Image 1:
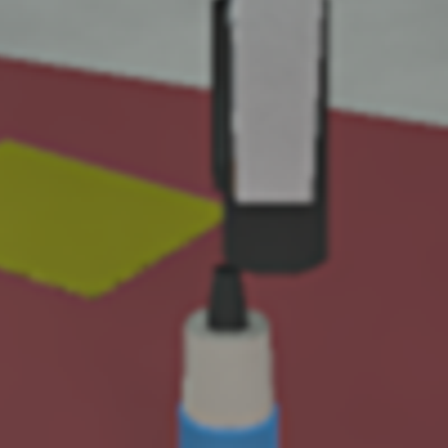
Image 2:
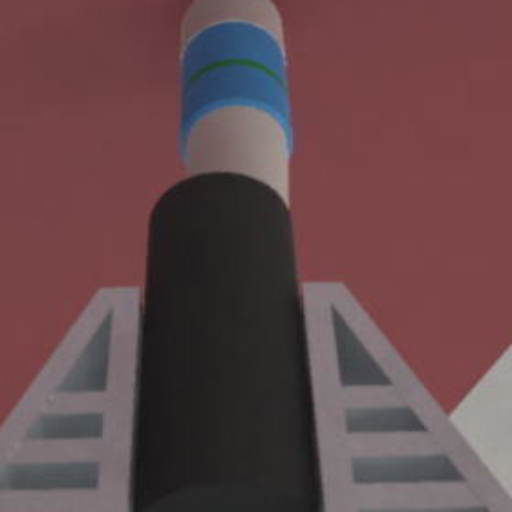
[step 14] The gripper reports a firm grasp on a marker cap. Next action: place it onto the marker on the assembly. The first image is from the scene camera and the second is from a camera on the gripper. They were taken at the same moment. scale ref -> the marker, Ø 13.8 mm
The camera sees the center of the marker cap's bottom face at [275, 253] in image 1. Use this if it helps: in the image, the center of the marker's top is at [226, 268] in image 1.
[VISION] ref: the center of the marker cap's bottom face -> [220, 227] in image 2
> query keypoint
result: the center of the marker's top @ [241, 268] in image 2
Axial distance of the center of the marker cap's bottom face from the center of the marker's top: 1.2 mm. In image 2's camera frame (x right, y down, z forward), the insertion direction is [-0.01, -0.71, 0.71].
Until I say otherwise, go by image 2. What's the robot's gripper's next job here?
Shift the marker cap 0.23 cm to the right and 0.75 cm away from the viewer. Then push it straight on.
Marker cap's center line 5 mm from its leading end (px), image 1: [275, 224]
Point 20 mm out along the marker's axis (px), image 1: [225, 150]
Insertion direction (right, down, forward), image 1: [0.08, 0.92, 0.38]
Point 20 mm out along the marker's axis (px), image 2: [246, 394]
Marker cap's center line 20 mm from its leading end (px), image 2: [222, 356]
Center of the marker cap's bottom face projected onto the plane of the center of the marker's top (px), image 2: [220, 220]
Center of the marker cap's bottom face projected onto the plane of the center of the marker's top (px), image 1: [275, 261]
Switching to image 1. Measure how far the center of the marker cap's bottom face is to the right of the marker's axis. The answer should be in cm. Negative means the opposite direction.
0.74
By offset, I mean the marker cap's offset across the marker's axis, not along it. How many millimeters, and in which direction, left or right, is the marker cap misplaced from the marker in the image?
7.4 mm, right
